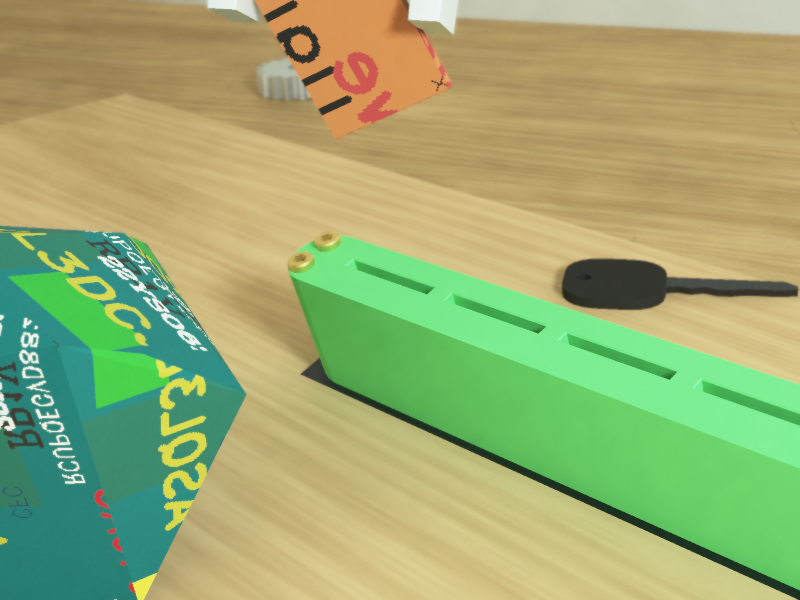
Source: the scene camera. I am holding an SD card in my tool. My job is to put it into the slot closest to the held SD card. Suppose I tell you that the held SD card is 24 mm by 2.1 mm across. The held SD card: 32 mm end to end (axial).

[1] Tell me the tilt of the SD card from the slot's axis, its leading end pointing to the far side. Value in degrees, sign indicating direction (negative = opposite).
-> -14

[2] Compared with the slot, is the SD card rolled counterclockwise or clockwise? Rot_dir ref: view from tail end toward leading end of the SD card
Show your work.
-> Across its leading end, its midline runs from (337, 137) to (450, 86)
Matched to the slot, that would run from (354, 122) to (434, 102)
So it's rolled about 28° counterclockwise
Answer: Counterclockwise

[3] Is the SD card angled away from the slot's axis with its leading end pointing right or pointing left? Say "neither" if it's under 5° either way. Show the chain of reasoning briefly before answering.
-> Leading end at (392, 112)
20 mm back along its center line: (335, 11)
If it were straight, that would be at (363, 7)
The difference has a component of 28.7 px left
At about 5.97 px/mm, that's 28.7 / 5.97 = 4.8 mm
Its tail end leans asin(4.8 / 20) = 14° that way, so its leading end points right
Answer: Right

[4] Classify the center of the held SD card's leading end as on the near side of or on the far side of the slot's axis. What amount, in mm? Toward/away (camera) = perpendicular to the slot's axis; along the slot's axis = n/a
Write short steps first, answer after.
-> Leading end at (392, 112), slot at (493, 312)
Gap along the axis ≈ 48.7 mm
Pushed straight in, it lands at (452, 328)
Its miss has a component of 5.0 px to the near side
Scale that way ≈ 3.03 px/mm
Offset = 5.0 / 3.03 = 1.7 mm
Answer: Near side, 1.7 mm

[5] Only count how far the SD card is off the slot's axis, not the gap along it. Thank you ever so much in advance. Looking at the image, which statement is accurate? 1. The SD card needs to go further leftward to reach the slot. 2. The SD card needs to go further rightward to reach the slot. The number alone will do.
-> 2

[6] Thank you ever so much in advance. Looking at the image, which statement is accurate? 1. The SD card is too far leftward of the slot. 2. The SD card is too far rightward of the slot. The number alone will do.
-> 1

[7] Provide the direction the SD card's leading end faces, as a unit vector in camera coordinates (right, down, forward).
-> [0.48, 0.81, 0.33]

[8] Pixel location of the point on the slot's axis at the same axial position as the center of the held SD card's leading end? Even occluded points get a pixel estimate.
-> (439, 95)
